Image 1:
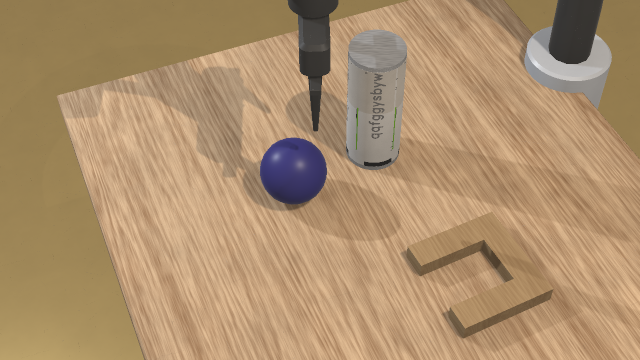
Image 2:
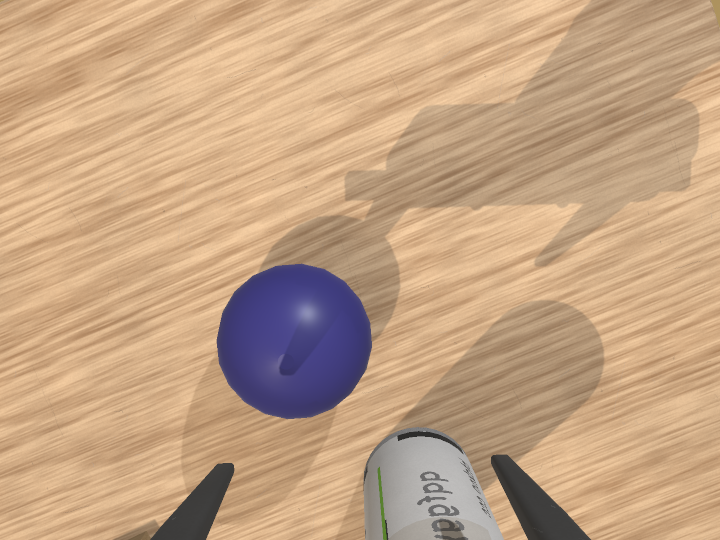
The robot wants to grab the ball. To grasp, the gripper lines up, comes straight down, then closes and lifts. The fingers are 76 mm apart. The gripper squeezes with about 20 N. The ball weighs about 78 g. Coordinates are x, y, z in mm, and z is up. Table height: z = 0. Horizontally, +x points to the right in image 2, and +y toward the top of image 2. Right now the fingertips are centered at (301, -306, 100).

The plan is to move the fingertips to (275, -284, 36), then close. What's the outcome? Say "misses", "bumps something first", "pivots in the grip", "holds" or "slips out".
holds
